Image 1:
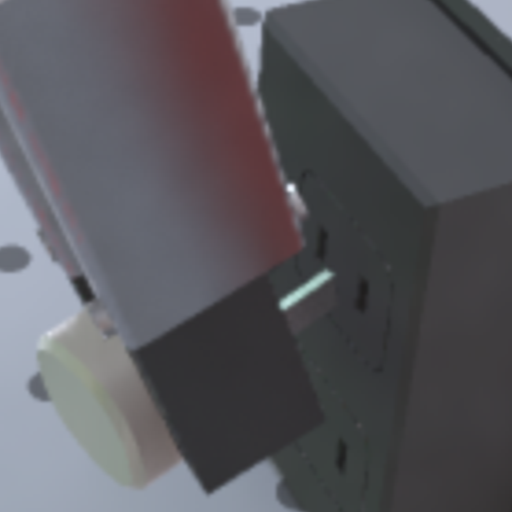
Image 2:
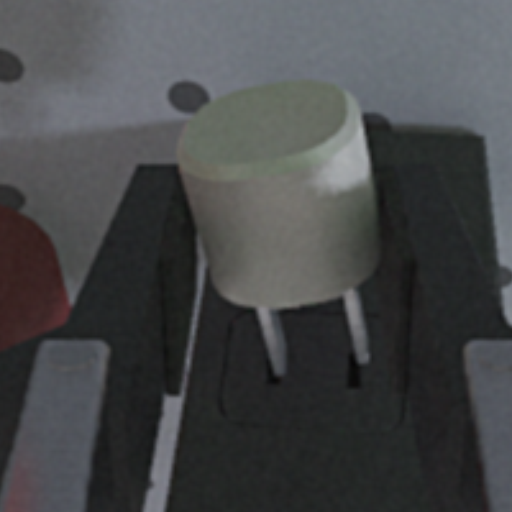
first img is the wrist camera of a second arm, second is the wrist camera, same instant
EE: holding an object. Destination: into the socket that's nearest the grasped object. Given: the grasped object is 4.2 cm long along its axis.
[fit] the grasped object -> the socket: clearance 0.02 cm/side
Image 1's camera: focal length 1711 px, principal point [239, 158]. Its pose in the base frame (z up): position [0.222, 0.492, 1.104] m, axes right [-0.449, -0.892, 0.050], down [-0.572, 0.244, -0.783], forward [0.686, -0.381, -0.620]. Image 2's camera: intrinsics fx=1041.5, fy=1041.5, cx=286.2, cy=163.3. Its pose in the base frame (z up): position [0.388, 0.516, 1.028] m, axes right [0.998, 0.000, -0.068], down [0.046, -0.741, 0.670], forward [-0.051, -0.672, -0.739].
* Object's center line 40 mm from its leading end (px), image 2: [268, 132]
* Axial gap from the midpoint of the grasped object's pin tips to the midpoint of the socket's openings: 5.5 mm
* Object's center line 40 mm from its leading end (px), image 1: [94, 411]

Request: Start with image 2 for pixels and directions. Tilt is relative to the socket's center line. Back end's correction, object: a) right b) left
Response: a

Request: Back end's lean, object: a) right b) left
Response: b
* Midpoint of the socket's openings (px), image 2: [313, 367]

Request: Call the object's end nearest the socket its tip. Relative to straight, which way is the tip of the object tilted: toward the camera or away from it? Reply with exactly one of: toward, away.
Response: toward

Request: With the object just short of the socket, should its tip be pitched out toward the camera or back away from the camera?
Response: Back away from the camera
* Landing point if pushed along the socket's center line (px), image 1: [338, 256]

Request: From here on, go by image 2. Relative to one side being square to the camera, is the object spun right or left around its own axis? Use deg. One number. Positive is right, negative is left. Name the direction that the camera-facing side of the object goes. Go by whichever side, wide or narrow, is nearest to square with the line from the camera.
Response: -8.4

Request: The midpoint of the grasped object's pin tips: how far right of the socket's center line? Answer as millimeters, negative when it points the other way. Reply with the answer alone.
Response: 1.3
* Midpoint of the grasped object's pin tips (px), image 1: [306, 265]
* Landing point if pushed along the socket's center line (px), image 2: [321, 378]
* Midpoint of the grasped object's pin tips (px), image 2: [322, 356]
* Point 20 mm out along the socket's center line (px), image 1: [224, 307]
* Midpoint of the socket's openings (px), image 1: [341, 270]
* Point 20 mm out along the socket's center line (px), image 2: [315, 283]

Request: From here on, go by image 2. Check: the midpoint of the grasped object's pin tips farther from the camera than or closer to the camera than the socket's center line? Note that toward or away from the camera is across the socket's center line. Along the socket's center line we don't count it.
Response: Closer

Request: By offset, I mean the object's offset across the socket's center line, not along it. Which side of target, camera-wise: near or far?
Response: Near.

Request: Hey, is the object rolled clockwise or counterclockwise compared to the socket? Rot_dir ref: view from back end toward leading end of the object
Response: Counterclockwise

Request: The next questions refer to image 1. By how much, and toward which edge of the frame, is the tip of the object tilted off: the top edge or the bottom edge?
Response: 15.9° toward the top edge

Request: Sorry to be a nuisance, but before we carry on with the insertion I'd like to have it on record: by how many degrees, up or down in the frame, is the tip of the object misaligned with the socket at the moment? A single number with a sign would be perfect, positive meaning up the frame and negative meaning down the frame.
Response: +15.9°
